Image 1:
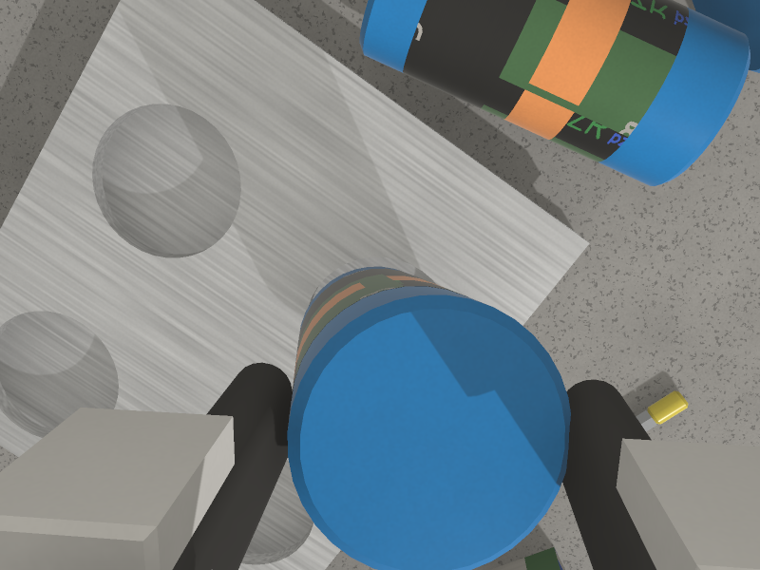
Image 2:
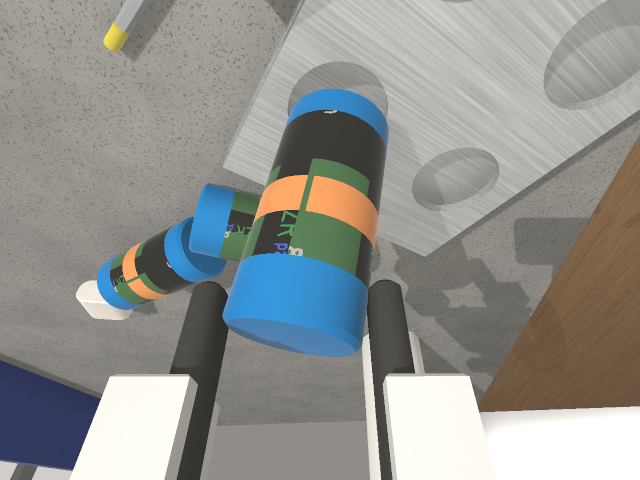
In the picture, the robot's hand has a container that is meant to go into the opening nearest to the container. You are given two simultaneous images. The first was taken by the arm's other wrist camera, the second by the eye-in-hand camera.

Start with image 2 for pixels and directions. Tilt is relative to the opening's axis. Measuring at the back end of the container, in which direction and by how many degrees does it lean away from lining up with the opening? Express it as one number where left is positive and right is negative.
+11°

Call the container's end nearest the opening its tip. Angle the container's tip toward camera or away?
away

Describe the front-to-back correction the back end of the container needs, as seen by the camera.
Leaning toward the camera
